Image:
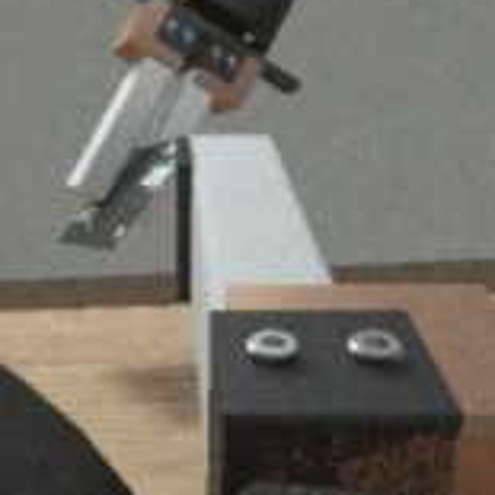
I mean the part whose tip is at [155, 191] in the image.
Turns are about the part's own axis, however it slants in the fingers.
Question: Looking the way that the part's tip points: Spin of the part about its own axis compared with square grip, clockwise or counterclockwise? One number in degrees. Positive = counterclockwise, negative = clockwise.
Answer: 10
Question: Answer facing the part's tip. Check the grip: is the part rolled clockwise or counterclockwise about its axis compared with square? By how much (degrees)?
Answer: 10° clockwise
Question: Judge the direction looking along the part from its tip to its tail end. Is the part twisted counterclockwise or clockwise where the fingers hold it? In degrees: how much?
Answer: 10° clockwise
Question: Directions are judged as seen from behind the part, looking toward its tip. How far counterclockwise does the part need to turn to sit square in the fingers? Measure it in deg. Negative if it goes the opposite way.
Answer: -10
